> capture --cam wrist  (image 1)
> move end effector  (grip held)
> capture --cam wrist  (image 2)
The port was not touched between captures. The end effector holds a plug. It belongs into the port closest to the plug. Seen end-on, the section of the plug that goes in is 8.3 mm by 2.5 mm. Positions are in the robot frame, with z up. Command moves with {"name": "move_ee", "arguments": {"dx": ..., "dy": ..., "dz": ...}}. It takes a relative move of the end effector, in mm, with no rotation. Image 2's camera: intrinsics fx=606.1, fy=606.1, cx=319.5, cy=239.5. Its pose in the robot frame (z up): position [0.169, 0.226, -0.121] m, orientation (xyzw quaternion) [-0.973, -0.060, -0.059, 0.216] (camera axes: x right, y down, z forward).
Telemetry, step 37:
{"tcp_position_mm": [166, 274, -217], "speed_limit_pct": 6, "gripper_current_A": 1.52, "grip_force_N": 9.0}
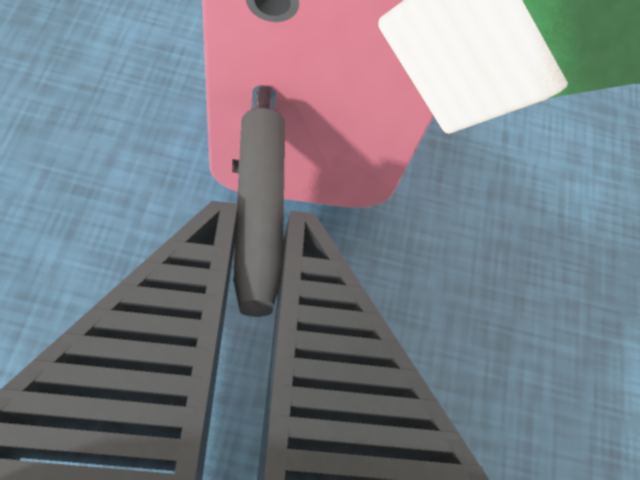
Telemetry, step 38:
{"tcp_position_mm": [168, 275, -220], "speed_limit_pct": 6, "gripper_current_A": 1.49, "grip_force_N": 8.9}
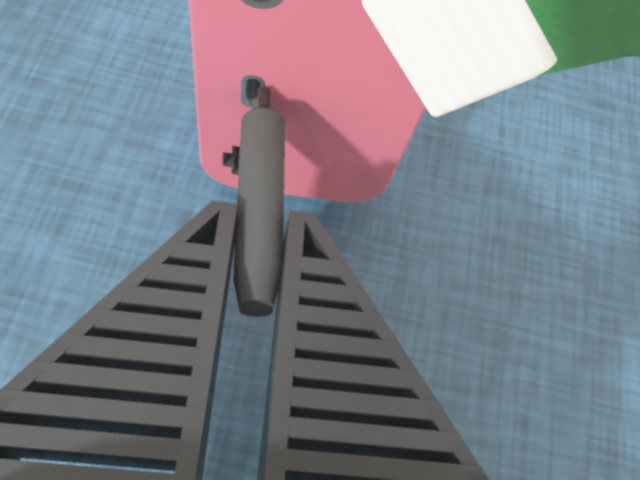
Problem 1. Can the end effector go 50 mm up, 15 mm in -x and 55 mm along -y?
{"name": "move_ee", "arguments": {"dx": -15, "dy": -55, "dz": 50}}
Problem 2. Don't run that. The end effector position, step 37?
[166, 274, -217]
